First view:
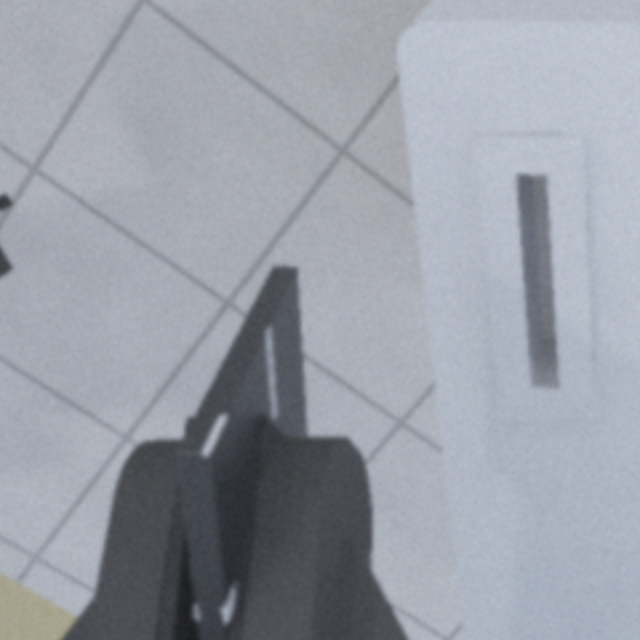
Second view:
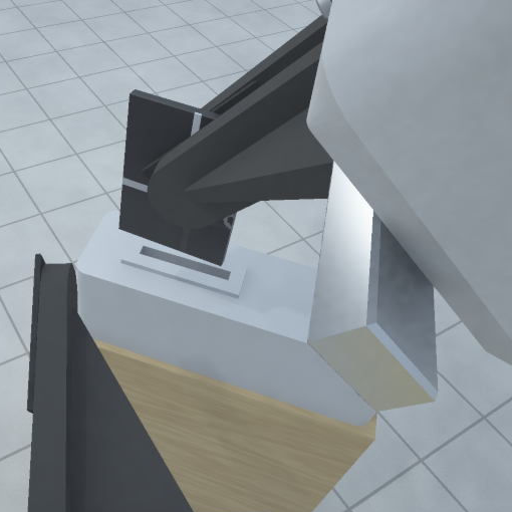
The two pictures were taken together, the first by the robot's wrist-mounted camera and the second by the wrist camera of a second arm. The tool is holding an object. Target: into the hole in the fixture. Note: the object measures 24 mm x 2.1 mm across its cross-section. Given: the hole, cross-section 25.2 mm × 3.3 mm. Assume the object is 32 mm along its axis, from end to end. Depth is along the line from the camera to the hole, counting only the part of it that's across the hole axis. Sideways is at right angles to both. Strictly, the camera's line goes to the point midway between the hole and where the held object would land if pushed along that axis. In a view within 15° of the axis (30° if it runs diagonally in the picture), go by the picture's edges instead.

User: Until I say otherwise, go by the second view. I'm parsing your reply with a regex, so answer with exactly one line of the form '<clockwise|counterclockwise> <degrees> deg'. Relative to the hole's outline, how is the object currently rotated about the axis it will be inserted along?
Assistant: clockwise 5 deg
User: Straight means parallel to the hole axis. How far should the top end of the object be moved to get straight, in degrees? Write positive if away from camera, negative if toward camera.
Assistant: -5°
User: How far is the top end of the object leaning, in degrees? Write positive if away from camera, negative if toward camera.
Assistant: +5°
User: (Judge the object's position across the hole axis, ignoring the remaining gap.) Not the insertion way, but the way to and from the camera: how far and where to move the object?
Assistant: 19.0 mm farther from the camera
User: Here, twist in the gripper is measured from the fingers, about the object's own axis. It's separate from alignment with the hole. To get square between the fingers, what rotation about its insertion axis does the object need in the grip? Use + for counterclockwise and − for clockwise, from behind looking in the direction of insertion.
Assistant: 7°
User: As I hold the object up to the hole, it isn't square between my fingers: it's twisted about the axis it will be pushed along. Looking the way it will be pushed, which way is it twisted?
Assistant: Clockwise
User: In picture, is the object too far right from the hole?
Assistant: No
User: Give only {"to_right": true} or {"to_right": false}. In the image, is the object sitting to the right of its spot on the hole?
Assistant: {"to_right": false}
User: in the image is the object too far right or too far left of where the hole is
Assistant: too far left
